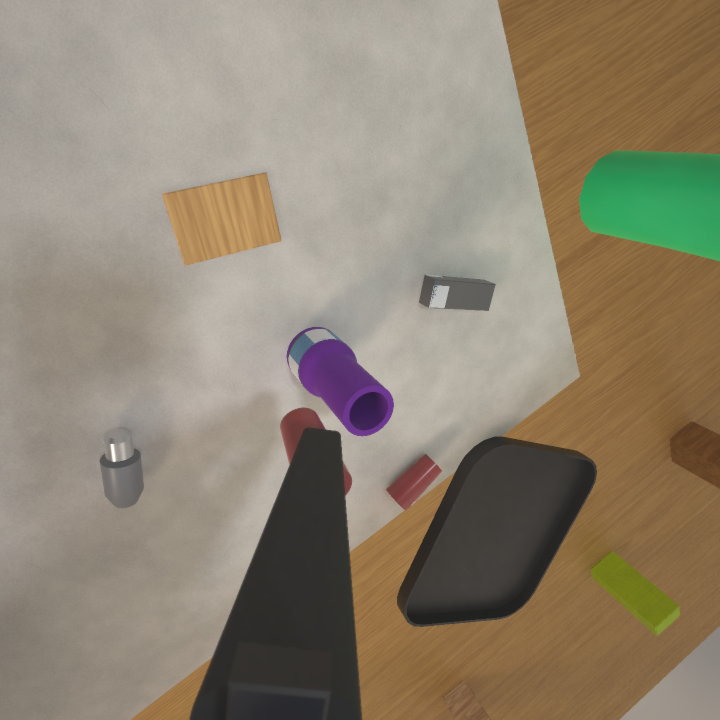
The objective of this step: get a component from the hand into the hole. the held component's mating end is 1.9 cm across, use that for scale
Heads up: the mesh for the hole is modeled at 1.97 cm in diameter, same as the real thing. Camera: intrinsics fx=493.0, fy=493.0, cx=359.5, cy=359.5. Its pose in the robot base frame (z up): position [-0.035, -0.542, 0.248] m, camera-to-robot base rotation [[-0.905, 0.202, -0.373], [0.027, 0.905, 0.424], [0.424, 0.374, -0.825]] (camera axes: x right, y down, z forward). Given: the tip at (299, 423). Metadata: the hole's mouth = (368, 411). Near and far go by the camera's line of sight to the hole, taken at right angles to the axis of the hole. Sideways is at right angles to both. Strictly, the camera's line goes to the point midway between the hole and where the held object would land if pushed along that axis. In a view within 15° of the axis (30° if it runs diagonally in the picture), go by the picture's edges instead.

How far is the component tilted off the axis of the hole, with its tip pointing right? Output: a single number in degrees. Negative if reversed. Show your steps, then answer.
Tip at (299, 423)
10 mm back along its center line: (305, 438)
If it were straight, that would be at (307, 435)
The difference has a component of 3.7 px left
At about 2.5 px/mm, that's 3.7 / 2.5 = 1.5 mm
Its rear end leans asin(1.5 / 10) = 9° that way, so its tip points right
=> +9
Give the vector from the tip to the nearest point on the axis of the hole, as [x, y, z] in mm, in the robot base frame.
[-34.0, 5.2, 0.0]
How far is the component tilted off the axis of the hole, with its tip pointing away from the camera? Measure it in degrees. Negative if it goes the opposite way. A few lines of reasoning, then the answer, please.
Tip at (299, 423)
10 mm back along its center line: (305, 438)
If it were straight, that would be at (307, 435)
The difference has a component of 2.0 px farther from the camera
At about 1.98 px/mm, that's 2.0 / 1.98 = 1.0 mm
Its rear end leans asin(1.0 / 10) = 6° that way, so its tip points closer to the camera
=> -6
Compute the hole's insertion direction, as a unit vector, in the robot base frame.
[0.00, 0.00, -1.00]
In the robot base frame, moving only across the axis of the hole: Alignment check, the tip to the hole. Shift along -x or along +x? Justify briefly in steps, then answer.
Move right ≈ 26.8 mm, along [-0.87, -0.50, 0.00]
Move farther from the camera ≈ 21.5 mm, along [-0.50, 0.87, 0.00]
x: 26.8 × -0.87 + 21.5 × -0.5 = -34.1 mm
=> -x
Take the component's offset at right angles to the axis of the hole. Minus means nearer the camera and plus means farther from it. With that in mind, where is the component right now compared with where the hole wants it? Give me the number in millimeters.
-21.5 mm
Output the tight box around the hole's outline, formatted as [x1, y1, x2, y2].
[349, 392, 387, 430]
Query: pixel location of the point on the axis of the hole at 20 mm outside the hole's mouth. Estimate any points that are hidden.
(389, 433)
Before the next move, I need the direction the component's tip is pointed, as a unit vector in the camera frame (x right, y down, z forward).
[-0.35, -0.53, 0.77]
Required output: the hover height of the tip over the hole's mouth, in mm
3.0 mm
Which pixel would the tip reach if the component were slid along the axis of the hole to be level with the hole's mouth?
(297, 420)
